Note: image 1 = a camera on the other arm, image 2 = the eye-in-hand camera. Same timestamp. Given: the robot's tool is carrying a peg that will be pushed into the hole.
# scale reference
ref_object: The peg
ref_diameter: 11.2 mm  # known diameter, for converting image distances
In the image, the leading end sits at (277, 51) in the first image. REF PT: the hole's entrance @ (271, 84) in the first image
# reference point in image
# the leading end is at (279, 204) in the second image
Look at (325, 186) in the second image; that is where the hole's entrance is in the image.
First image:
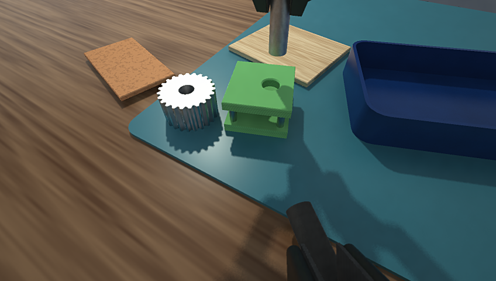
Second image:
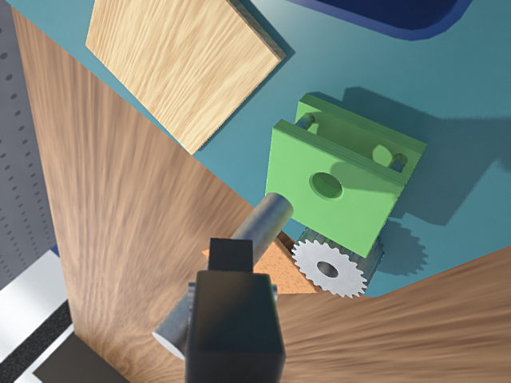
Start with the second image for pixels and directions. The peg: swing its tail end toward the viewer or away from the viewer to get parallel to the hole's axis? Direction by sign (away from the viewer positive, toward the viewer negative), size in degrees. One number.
-2
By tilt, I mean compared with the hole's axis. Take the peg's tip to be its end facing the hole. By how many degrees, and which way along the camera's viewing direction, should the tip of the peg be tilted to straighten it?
2° away from the camera
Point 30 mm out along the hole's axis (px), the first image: (275, 39)
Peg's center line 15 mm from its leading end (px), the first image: (279, 27)
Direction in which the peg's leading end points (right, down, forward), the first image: [0.03, 0.65, 0.76]
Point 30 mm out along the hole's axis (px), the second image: (283, 245)
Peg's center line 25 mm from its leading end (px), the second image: (236, 259)
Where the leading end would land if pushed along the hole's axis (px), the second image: (304, 172)
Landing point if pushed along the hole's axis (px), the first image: (274, 76)
